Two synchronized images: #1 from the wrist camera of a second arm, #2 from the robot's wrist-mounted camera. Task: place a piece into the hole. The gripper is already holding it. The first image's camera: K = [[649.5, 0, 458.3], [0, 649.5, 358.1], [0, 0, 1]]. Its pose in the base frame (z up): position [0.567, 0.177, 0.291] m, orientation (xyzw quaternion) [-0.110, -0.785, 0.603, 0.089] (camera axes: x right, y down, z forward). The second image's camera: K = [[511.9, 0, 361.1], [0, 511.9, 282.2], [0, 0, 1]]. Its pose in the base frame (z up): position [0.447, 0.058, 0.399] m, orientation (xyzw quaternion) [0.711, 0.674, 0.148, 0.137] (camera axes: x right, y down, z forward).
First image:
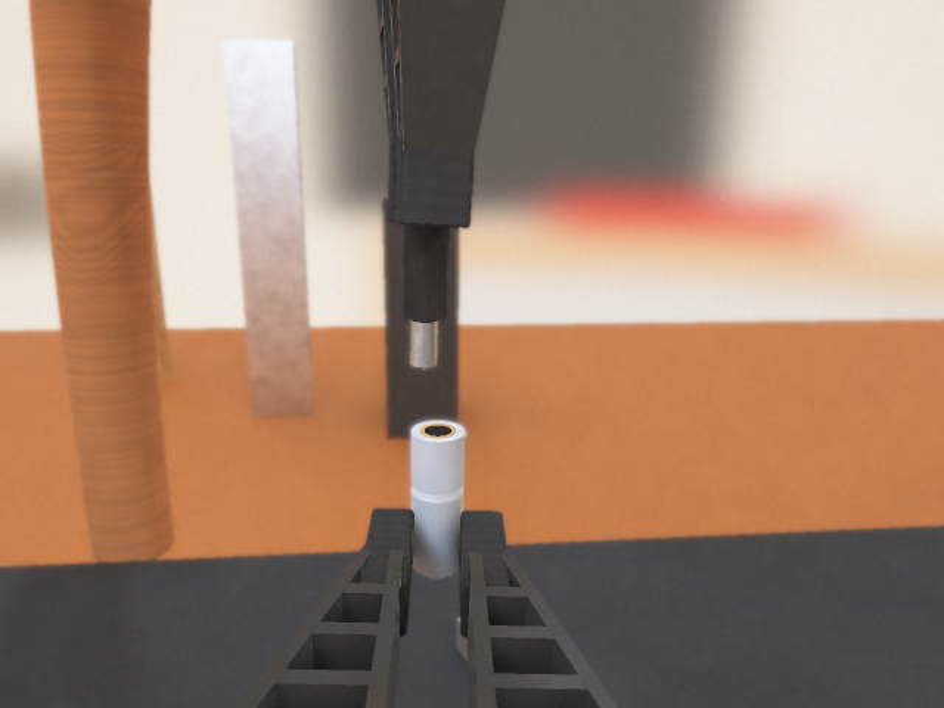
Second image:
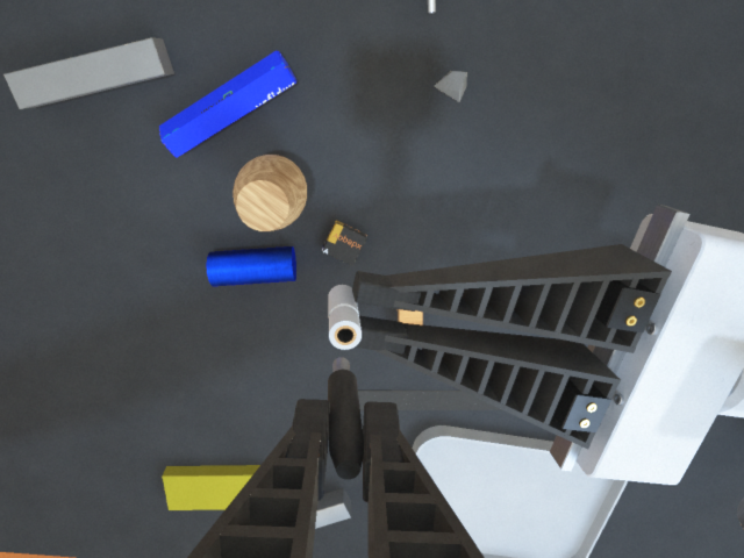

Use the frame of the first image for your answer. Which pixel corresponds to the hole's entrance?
(438, 430)
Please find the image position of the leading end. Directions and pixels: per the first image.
(423, 367)
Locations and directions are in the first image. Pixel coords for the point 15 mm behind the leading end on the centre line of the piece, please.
(425, 296)
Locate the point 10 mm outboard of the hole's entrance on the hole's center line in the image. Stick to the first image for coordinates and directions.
(438, 386)
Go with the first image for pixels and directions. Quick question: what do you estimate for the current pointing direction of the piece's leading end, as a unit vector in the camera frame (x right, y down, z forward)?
[-0.04, 0.95, 0.30]
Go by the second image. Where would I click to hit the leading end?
(340, 363)
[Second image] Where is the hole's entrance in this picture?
(345, 335)
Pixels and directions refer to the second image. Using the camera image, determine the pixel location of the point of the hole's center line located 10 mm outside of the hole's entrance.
(346, 349)
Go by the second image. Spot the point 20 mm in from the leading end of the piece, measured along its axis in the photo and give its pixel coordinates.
(343, 398)
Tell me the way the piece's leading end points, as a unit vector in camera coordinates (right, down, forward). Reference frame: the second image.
[-0.07, -0.37, 0.92]
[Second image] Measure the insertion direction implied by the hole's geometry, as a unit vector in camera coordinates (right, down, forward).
[-0.07, -0.39, 0.92]
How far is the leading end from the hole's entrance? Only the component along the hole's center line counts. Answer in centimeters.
1.4 cm
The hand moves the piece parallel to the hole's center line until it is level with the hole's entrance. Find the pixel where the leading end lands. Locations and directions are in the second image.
(339, 342)
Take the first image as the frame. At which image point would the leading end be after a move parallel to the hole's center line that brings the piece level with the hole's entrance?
(423, 428)
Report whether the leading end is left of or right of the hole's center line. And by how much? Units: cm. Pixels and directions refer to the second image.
0.2 cm left
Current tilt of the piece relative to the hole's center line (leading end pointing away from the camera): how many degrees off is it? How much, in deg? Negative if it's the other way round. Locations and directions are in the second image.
1
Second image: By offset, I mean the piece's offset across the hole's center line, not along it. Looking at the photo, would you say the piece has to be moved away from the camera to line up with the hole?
No
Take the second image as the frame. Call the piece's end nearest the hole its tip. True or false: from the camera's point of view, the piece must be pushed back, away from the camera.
False
